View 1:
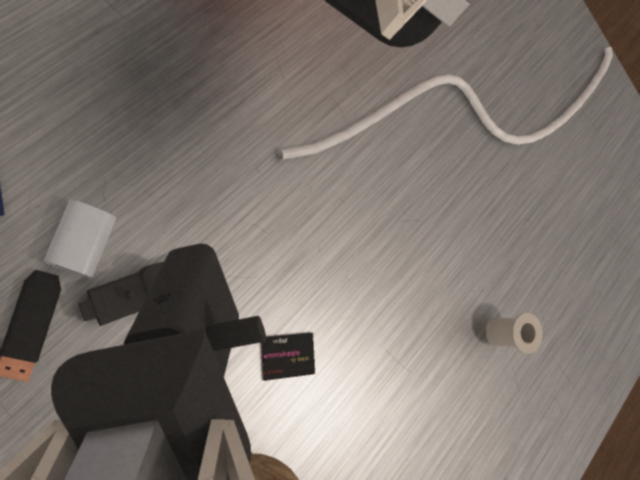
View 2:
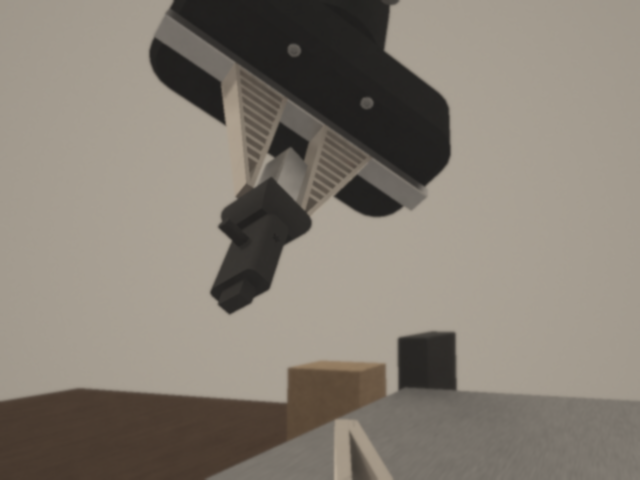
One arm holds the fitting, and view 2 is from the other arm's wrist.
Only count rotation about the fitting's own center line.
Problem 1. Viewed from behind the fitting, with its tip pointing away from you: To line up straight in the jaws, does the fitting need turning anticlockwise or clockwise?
clockwise
